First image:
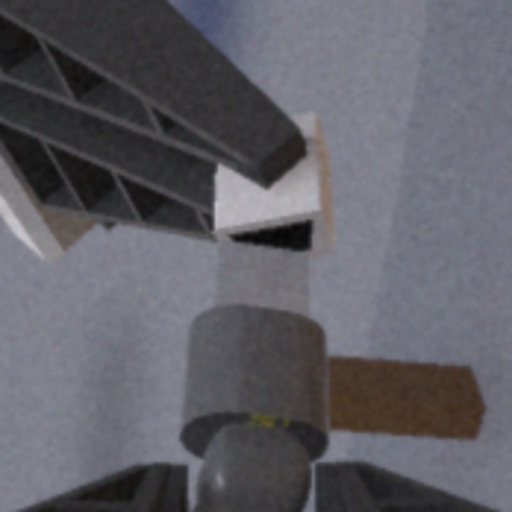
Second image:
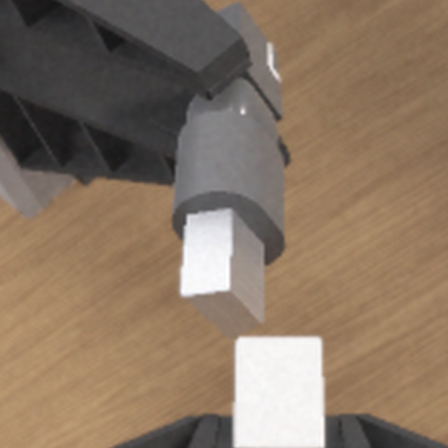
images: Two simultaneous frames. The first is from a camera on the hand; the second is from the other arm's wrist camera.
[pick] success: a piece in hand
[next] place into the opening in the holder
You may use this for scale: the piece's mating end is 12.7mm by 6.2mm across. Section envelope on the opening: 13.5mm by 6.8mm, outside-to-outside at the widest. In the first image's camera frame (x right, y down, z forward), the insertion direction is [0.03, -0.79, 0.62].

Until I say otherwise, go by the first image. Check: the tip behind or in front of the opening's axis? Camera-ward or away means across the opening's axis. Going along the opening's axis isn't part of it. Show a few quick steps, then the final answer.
The first image: tip at [259, 260], opening at [275, 241]
The second image: tip at [226, 313], opening at [278, 374]
Let g be the gap along the axis, d the offset away from the first image's camera, and s the offset to the right in the first image
s ≈ -2.3 mm
In the first image it looks 2.6 mm out along the axis: 0.75 g + 0.67 d + 0.01 s = 2.6
In the second image it looks -6.8 mm across the axis (right is positive): 0.96 d + 0.27 s = -6.8
Solving: g = 9.2 mm, d = -6.4 mm
=> in front

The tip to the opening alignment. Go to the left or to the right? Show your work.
Tip at [259, 260], opening at [275, 241]
Gap along the axis ≈ 9.3 mm
Pushed straight in, it lands at [260, 212]
Its miss has a component of 15.4 px to the left
Scale that way ≈ 6.66 px/mm
Offset = 15.4 / 6.66 = 2.3 mm
=> right

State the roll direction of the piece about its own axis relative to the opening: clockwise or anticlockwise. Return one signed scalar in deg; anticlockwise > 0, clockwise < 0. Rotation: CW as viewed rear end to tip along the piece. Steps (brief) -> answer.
Across its tip, its midline runs from [219, 254] to [299, 265]
Matched to the opening, that would run from [220, 266] to [299, 253]
So it's rolled about 27° clockwise
=> -27
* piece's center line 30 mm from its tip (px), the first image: [254, 445]
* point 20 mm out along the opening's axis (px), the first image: [275, 347]
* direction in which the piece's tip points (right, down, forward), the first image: [0.05, -0.79, 0.62]
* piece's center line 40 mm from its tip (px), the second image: [233, 107]
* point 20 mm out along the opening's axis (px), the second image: [278, 252]
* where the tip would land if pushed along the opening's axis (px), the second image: [224, 372]

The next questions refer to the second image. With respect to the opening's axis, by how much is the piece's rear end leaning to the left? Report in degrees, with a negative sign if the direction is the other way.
0
